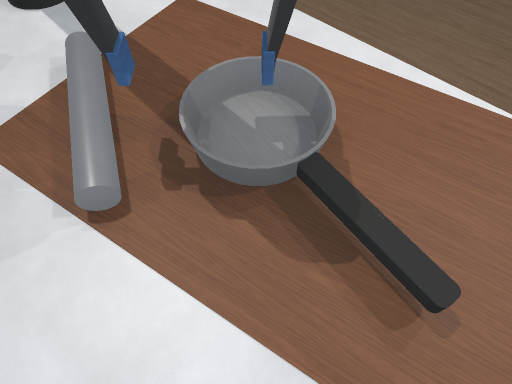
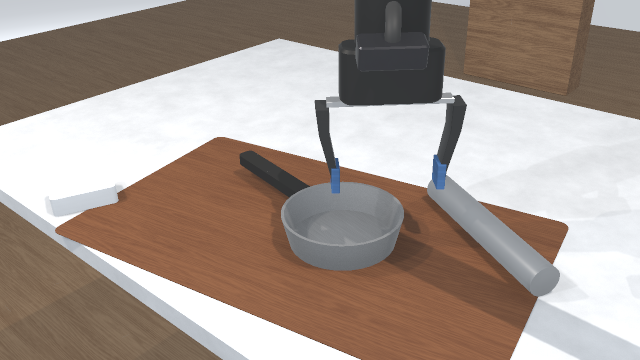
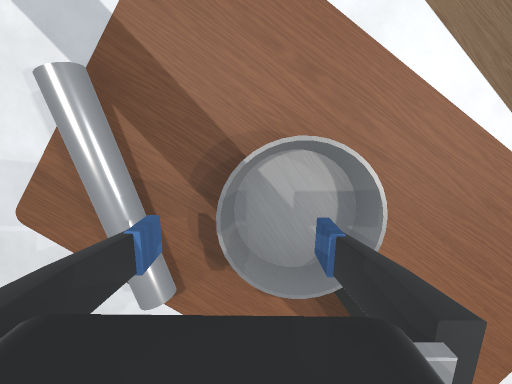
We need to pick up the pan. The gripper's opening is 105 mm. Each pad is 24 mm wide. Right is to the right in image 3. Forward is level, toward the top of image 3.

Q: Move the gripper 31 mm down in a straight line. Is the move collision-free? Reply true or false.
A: true
